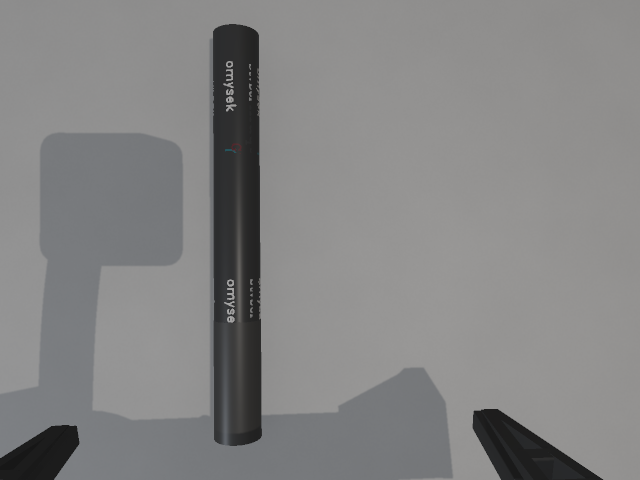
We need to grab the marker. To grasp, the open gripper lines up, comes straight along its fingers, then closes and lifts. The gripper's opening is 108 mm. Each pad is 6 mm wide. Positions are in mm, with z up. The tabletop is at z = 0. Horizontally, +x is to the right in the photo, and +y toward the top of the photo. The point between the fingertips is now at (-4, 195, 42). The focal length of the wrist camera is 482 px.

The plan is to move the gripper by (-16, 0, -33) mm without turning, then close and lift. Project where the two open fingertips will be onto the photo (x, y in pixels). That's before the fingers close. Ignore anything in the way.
(76, 398) and (393, 387)

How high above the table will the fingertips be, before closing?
10 mm

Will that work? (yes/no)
yes

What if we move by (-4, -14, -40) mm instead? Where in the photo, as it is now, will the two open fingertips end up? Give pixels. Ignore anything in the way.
(120, 432) and (423, 421)

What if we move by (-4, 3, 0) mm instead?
(64, 423) and (457, 408)
